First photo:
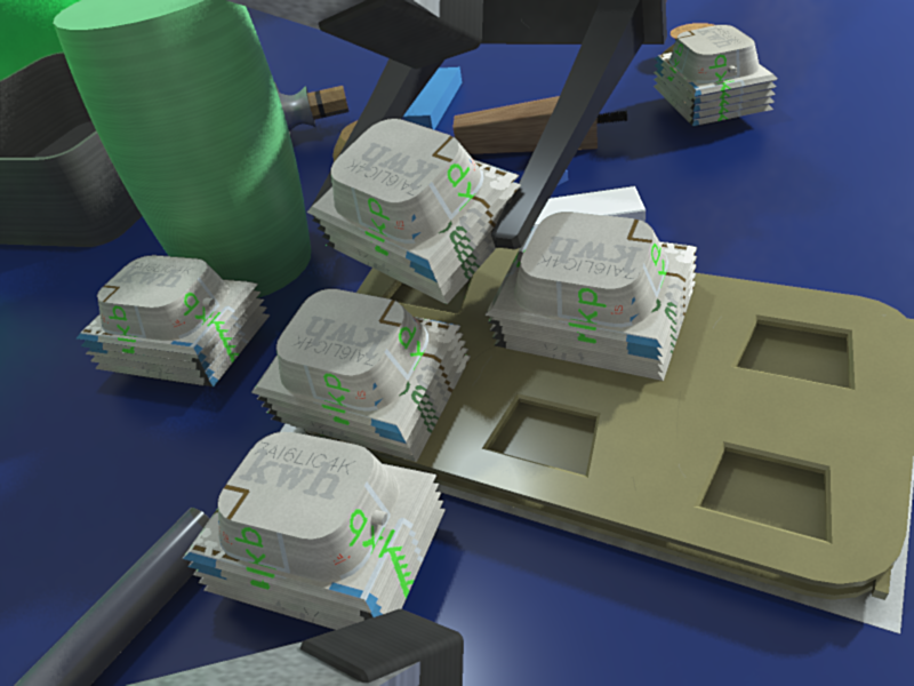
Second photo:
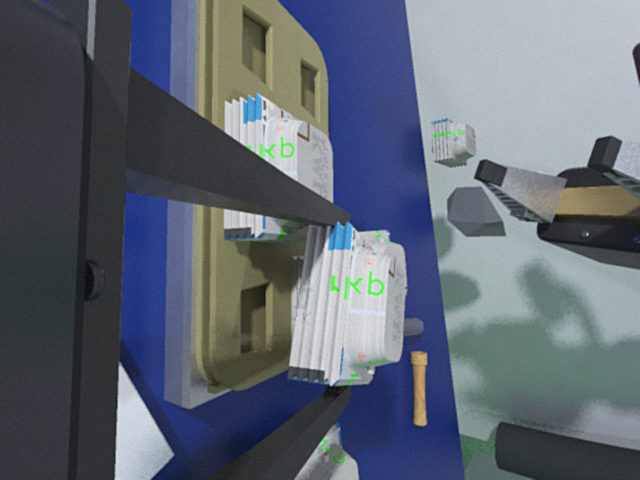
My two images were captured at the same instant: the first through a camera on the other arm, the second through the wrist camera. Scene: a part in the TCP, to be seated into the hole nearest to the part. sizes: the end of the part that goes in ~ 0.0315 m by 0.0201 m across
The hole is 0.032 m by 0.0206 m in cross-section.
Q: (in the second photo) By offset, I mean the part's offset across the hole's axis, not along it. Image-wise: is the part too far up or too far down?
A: Too far up
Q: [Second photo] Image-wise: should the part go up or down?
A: Down
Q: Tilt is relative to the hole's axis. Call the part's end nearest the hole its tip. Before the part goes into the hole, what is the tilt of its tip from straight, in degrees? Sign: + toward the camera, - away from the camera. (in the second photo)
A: +4°
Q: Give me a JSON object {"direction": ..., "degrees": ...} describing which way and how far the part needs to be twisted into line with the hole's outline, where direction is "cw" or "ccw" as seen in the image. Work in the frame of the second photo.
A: {"direction": "ccw", "degrees": 16}
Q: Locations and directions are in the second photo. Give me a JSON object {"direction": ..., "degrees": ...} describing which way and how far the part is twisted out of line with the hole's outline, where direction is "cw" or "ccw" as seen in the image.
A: {"direction": "cw", "degrees": 16}
